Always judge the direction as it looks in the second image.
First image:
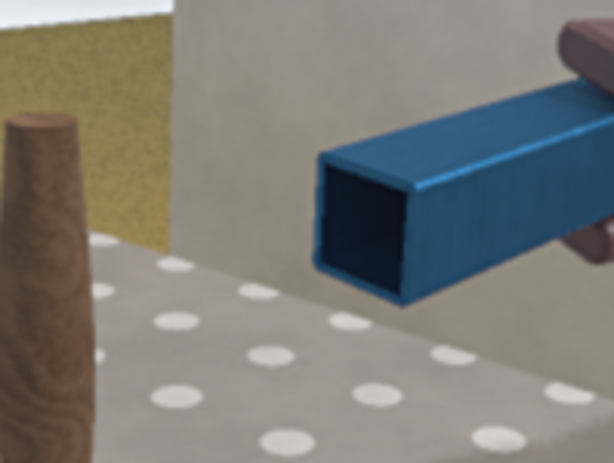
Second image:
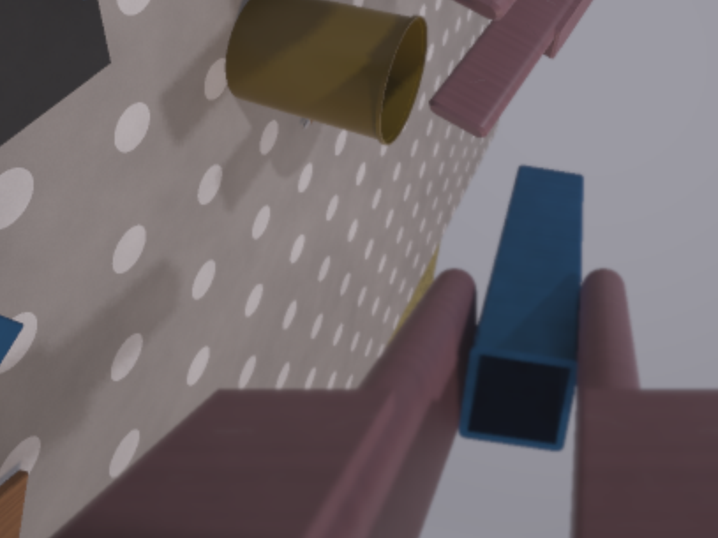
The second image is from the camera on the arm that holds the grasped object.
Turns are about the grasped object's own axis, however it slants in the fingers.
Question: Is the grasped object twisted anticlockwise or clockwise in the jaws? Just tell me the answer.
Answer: Clockwise

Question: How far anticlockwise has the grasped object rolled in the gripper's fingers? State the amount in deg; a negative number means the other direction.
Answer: -10

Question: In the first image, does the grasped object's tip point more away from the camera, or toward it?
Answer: Toward
